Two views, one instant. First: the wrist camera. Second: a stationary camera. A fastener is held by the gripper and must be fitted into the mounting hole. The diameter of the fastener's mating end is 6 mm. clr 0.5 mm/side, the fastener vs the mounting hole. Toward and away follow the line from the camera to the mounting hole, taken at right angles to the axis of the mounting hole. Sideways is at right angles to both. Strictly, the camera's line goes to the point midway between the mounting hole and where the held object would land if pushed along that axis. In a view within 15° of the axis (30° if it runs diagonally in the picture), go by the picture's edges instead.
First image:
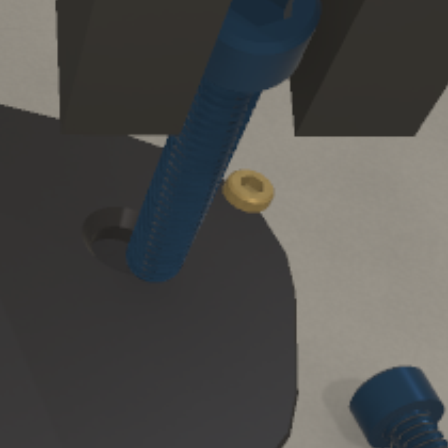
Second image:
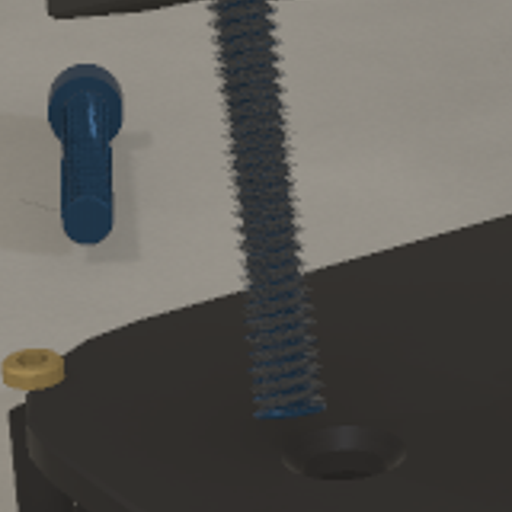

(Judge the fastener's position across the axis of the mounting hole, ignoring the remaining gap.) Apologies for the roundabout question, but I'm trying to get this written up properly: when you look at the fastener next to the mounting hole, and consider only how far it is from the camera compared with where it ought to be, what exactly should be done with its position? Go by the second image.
Move it closer to the camera

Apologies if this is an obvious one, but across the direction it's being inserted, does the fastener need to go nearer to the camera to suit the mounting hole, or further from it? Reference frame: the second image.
nearer

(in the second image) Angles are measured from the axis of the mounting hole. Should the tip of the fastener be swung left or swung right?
It should be swung left.

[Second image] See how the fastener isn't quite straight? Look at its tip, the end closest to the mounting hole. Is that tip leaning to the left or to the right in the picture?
Right

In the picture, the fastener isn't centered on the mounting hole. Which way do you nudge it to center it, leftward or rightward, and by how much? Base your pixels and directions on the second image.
Rightward, 4.1 mm

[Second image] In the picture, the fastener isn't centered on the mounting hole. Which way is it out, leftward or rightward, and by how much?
Leftward, 4.1 mm

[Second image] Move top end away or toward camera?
toward

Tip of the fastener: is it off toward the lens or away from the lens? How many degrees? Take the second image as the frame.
Toward the lens, 20°
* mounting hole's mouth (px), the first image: (127, 240)
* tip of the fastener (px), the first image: (153, 258)
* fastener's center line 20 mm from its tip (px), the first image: (197, 153)
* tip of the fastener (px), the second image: (290, 414)
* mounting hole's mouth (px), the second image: (343, 452)
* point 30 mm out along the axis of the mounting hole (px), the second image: (329, 82)
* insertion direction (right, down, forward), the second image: [0.08, 0.85, 0.53]
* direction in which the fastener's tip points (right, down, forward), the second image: [0.13, 0.97, 0.20]
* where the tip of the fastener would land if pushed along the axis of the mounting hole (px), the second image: (291, 441)
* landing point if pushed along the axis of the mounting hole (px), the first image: (146, 274)

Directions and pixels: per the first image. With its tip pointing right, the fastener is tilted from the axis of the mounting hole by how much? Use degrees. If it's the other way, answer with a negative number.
2

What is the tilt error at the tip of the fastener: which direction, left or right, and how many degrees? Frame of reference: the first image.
Right, 2°

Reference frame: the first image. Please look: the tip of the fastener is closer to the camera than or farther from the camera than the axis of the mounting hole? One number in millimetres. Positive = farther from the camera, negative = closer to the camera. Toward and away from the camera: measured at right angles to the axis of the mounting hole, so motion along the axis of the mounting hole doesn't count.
-3.7

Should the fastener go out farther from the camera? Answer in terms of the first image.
Yes
